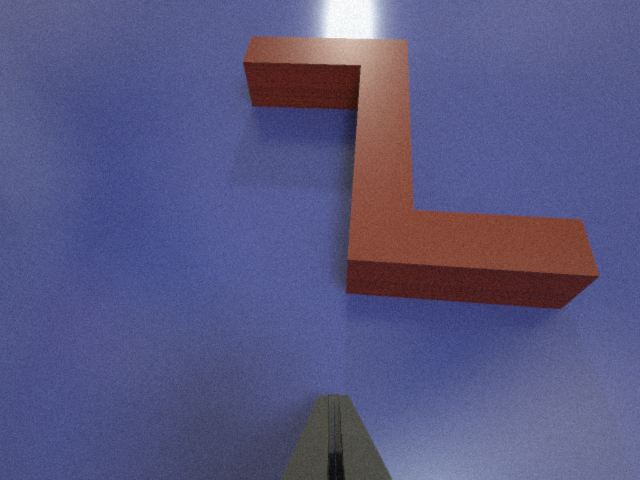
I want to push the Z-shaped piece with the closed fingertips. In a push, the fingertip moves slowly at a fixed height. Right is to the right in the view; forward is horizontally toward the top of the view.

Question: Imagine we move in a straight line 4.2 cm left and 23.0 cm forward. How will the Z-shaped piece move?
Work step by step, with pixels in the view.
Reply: The push goes from [333, 411] to [263, 33].
In the view, it goes mostly up.
The center of mass is at [380, 150].
The push's line passes left of the center of mass.
Pushing up, left of the center of mass, turns it clockwise.
Answer: It slides, and turns clockwise by about 20° (seen from above).
